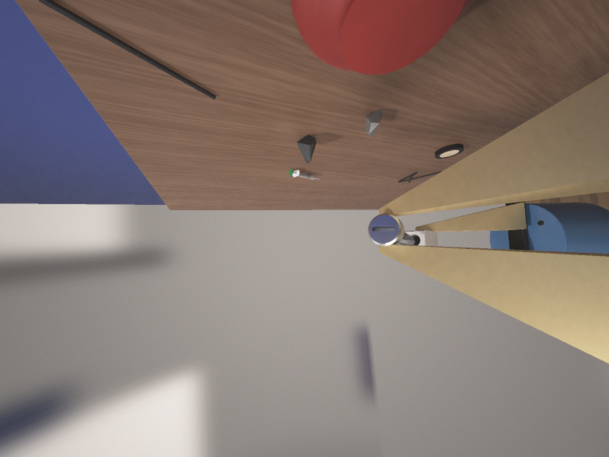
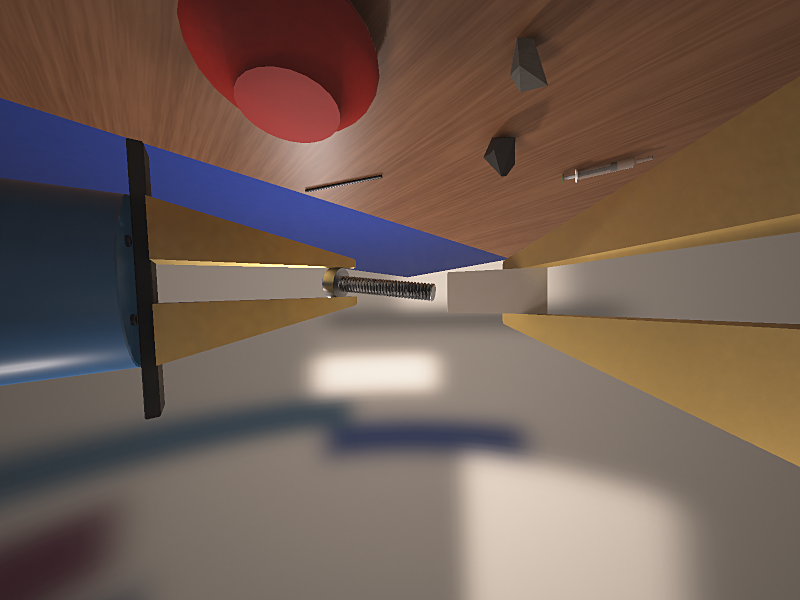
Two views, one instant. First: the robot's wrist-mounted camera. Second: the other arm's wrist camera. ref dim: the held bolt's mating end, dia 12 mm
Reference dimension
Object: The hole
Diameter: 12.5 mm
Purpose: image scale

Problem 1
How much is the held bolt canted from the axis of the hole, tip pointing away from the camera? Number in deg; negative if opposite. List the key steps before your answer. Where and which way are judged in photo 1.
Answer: Tip at (408, 241)
50 mm back along its center line: (394, 234)
If it were straight, that would be at (388, 241)
The difference has a component of 6.3 px closer to the camera
At about 1.25 px/mm, that's 6.3 / 1.25 = 5.0 mm
Its tail end leans asin(5.0 / 50) = 6° that way, so its tip points farther from the camera
Answer: 6
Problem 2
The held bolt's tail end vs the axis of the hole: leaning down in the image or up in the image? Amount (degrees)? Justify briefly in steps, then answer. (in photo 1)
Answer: Tip at (408, 241)
50 mm back along its center line: (394, 234)
If it were straight, that would be at (388, 241)
The difference has a component of 6.9 px up in the image
At about 1.23 px/mm, that's 6.9 / 1.23 = 5.6 mm
Its tail end leans asin(5.6 / 50) = 6° that way, so its tip points down in the image
Answer: up, 6 degrees
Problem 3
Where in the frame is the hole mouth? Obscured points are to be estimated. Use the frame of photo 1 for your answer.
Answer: (413, 240)
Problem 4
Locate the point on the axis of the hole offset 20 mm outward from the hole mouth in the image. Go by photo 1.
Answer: (407, 240)
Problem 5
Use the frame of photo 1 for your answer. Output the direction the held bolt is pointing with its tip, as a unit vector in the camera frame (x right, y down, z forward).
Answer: [0.61, 0.15, 0.78]
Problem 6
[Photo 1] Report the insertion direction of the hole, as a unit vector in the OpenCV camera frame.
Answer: [0.69, 0.03, 0.72]
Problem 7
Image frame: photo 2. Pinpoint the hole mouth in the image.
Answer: (451, 290)
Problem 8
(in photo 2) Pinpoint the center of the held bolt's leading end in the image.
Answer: (433, 292)
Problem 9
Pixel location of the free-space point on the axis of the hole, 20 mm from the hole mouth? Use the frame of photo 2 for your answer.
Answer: (421, 290)
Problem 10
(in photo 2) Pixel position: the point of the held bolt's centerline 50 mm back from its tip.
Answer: (365, 285)
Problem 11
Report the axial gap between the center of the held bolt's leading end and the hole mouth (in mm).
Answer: 12.2 mm
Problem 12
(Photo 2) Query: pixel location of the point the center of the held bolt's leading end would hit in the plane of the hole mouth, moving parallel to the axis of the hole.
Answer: (452, 292)
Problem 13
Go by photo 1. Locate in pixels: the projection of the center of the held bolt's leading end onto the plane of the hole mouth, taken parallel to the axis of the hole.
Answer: (412, 241)
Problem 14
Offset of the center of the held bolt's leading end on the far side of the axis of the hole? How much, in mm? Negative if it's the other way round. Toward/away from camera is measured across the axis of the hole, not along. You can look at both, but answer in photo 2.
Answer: 1.4
